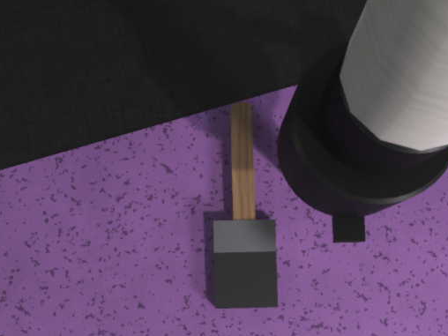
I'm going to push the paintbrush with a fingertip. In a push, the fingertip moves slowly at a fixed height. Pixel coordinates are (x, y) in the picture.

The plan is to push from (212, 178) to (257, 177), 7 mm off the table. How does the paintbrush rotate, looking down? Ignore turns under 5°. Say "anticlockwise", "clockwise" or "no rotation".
clockwise
